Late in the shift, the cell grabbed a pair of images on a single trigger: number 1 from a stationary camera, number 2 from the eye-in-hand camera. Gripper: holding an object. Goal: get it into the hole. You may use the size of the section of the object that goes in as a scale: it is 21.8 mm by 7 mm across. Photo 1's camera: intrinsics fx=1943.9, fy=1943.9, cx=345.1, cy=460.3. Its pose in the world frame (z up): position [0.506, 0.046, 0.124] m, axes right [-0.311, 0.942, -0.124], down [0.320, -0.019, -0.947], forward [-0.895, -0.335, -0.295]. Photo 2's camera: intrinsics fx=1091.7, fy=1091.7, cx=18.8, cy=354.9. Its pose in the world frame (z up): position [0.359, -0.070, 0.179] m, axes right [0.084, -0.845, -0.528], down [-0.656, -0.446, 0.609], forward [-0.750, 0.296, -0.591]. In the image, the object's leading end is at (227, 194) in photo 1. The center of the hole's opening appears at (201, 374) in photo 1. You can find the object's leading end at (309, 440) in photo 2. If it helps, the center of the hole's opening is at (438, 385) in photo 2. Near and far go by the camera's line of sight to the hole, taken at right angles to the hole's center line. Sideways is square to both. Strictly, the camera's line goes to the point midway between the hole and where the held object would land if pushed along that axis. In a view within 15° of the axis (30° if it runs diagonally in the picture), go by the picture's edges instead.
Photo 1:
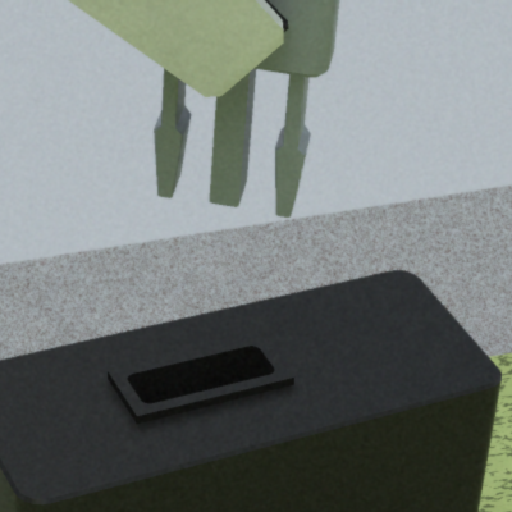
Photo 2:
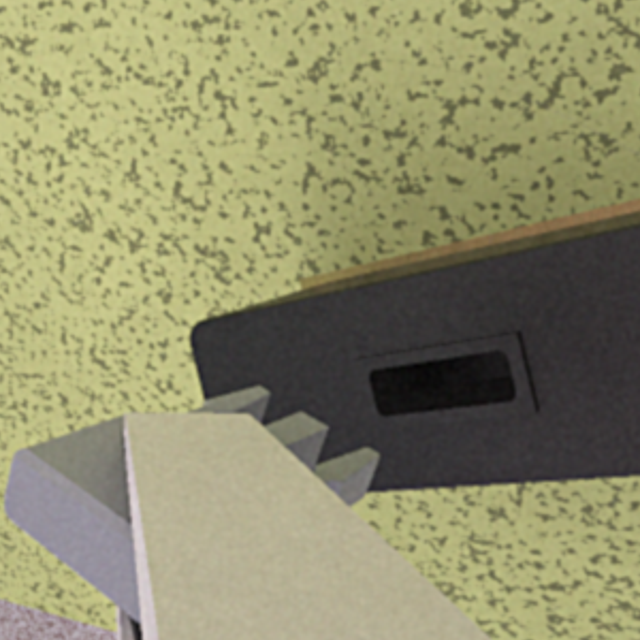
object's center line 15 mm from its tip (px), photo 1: (234, 105)
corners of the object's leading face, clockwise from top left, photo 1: (166, 170), (297, 192), (290, 218), (157, 196)
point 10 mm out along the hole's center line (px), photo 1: (204, 322)
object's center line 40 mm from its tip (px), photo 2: (110, 527)
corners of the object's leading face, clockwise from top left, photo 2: (257, 385), (380, 454), (363, 499), (244, 427)
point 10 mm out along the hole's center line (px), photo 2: (408, 400)
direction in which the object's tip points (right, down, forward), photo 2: [0.72, -0.19, 0.66]
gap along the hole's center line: 0.0328 m
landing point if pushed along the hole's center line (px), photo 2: (421, 386)
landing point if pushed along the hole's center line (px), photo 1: (218, 370)
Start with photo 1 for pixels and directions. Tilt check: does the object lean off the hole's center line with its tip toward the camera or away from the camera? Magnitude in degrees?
away, 0.6°
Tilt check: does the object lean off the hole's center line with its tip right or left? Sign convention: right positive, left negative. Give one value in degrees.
-1.0
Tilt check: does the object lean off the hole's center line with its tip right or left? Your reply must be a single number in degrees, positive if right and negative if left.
-1.0
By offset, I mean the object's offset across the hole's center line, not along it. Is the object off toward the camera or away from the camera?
away from the camera
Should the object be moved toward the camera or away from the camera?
toward the camera
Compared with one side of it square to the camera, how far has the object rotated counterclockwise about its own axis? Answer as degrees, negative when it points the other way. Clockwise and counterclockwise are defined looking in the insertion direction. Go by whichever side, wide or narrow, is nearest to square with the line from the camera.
-8.0
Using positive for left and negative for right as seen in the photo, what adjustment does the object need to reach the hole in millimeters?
+2.6 mm
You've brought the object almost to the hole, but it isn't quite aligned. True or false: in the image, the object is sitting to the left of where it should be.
False
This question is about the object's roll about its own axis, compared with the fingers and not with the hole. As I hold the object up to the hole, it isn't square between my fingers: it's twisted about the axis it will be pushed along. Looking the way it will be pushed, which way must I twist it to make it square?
Counterclockwise
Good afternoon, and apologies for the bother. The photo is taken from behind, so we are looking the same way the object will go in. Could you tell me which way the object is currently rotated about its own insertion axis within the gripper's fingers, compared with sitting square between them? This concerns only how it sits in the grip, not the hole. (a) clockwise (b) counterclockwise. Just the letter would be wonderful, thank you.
a
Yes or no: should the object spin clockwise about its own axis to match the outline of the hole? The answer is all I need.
no
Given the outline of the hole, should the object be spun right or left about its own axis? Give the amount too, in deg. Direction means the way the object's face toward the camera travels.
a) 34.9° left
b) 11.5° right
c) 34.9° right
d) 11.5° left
c
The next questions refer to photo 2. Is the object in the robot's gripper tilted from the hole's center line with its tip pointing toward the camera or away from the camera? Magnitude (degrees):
toward, 0.3°
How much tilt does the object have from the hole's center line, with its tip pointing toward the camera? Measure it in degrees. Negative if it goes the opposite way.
0.3
